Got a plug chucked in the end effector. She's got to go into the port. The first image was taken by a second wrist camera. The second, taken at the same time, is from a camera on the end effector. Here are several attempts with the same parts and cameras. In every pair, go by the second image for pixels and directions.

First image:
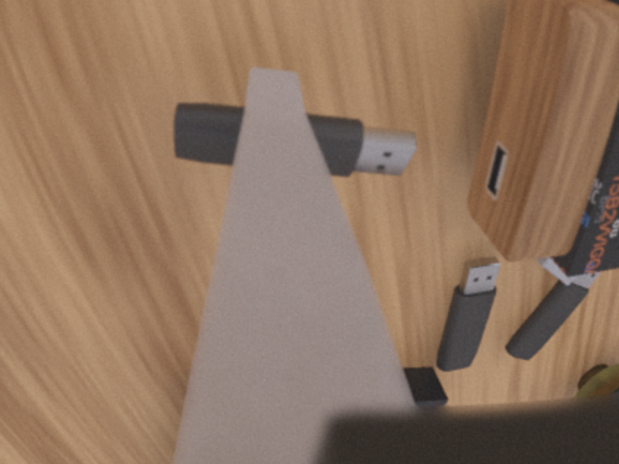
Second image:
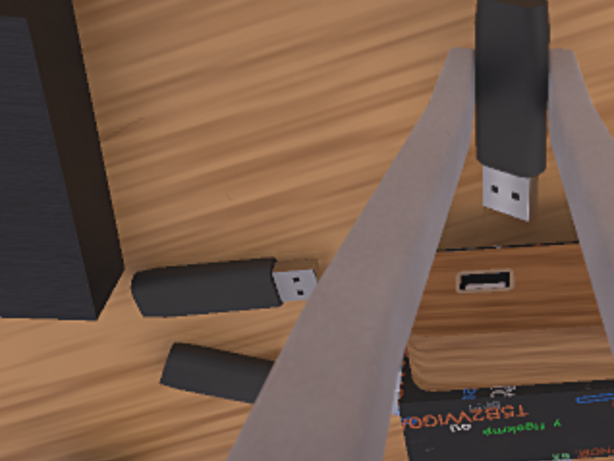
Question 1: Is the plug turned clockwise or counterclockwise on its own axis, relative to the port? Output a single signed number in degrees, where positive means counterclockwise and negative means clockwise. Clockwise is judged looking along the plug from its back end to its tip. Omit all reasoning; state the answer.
-31.4

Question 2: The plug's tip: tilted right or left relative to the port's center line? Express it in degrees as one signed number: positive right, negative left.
-3.8

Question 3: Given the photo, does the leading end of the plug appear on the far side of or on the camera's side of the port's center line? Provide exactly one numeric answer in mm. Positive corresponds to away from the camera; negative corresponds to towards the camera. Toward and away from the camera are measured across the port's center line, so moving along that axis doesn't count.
-5

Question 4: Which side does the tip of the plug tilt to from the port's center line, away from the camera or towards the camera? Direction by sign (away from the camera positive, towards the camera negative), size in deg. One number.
-8.1
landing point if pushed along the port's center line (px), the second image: (515, 293)

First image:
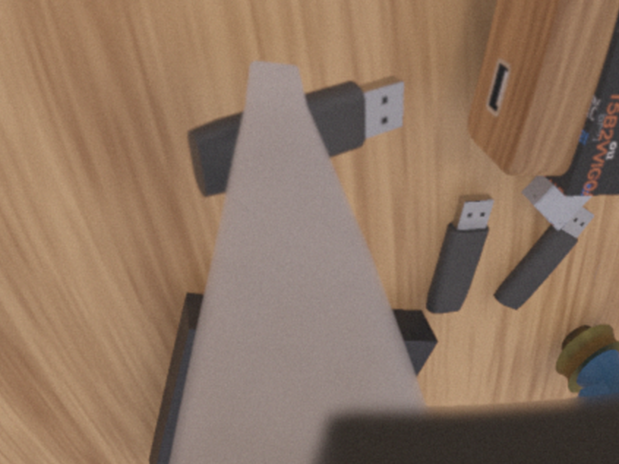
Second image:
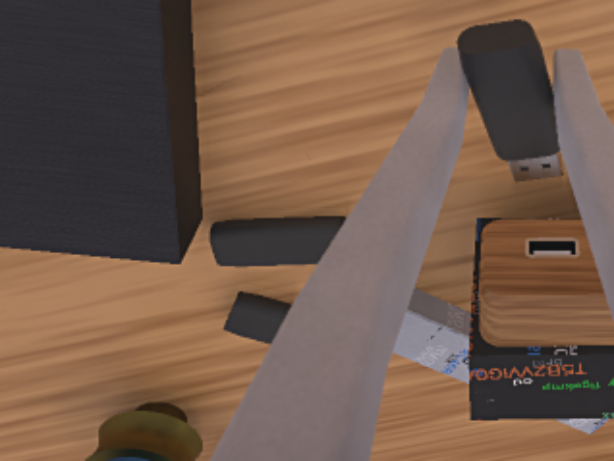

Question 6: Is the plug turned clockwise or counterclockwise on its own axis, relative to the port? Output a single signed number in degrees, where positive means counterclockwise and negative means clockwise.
0.0

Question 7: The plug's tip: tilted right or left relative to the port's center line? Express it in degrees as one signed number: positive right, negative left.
+10.5

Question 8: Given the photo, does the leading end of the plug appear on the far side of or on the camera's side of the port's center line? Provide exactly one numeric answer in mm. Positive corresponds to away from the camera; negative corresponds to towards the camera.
-3

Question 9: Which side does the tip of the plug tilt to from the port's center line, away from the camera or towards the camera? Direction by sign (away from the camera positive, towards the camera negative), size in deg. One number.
+17.9
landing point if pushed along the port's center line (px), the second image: (535, 255)

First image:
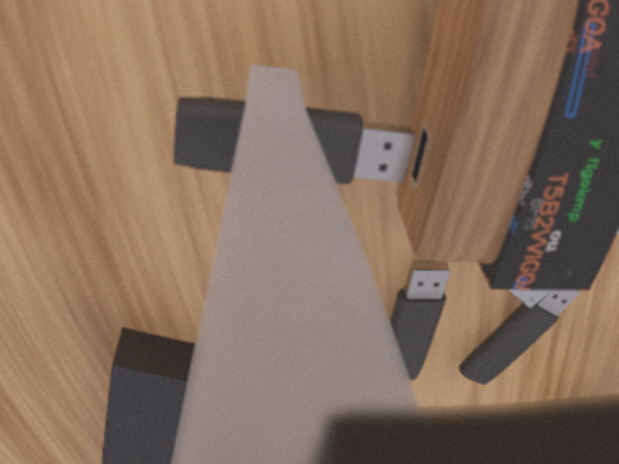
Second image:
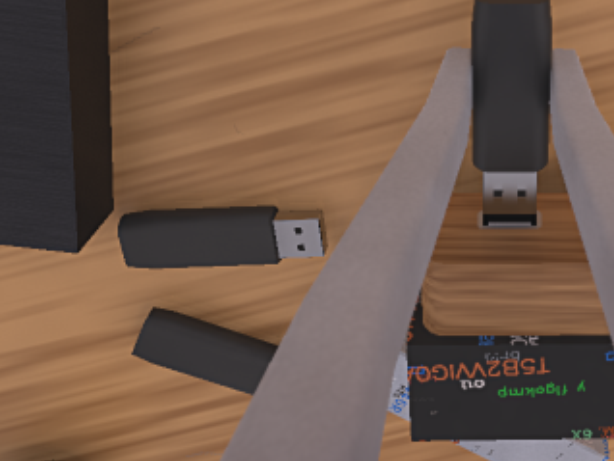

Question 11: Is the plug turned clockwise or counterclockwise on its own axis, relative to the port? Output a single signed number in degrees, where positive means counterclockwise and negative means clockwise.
0.0

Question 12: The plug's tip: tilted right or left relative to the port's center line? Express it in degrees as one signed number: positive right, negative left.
0.0

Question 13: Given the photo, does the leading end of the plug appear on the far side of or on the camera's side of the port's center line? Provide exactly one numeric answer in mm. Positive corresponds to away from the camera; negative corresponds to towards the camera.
0

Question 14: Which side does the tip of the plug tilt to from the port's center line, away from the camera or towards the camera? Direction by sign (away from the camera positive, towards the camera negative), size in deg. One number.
0.0
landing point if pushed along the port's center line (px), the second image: (509, 219)

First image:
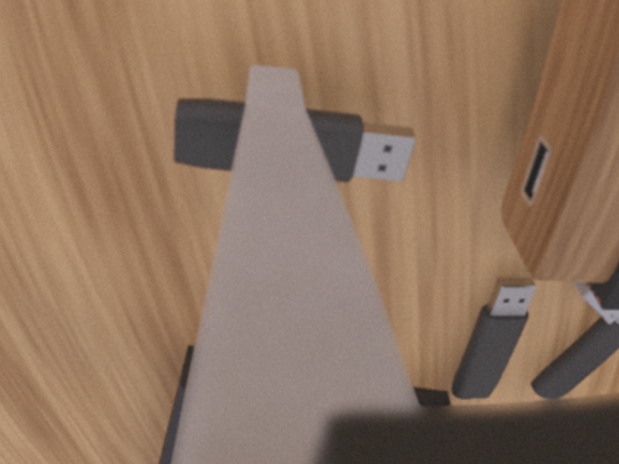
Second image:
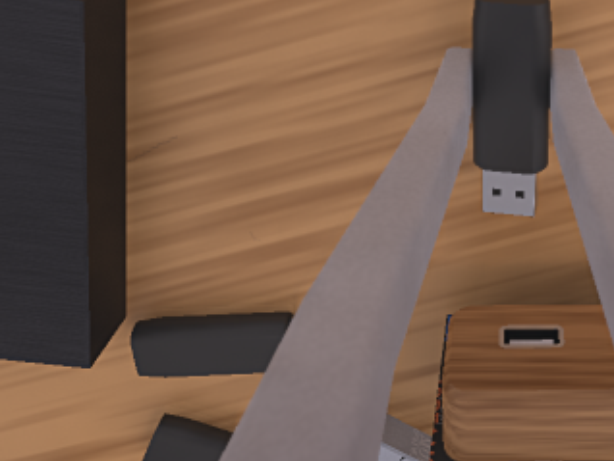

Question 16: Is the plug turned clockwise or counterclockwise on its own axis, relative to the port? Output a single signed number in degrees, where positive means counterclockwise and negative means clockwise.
-9.7

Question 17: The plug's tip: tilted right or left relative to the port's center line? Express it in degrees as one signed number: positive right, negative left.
-0.1

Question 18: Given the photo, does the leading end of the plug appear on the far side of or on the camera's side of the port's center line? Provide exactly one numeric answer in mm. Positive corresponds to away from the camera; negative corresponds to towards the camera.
+11

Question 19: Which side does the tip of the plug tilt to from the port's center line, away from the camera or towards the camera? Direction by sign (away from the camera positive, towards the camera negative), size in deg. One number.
+2.3
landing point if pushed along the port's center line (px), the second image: (509, 302)

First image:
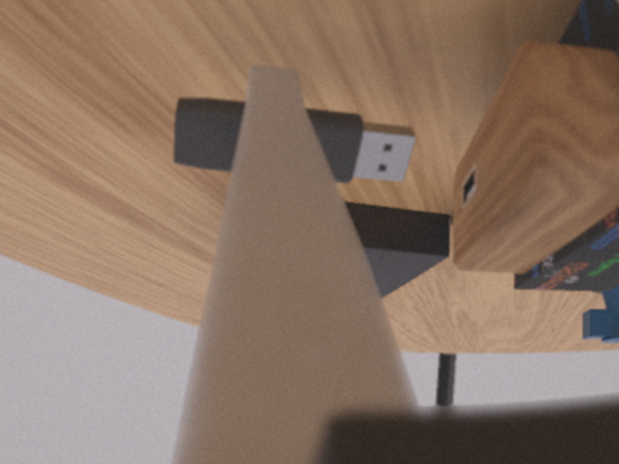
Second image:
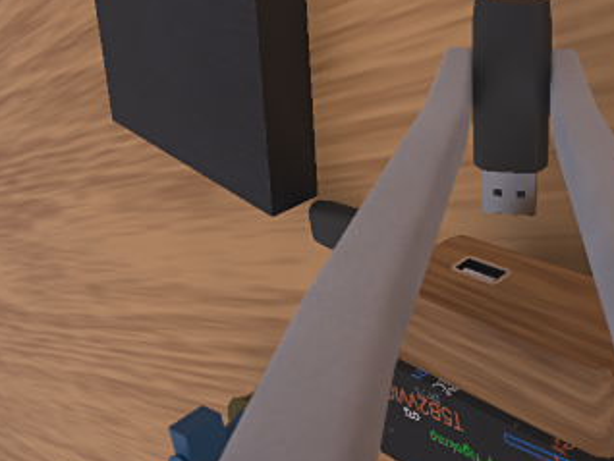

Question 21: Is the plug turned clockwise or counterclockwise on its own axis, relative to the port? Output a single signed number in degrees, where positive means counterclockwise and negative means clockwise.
+33.3

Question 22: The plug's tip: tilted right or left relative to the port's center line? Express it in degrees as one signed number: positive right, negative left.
-5.0

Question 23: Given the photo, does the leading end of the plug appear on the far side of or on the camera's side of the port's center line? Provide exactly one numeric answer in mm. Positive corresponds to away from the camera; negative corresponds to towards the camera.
-3

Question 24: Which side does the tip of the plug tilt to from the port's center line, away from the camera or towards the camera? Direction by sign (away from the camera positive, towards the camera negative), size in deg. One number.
+9.2
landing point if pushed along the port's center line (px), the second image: (516, 271)
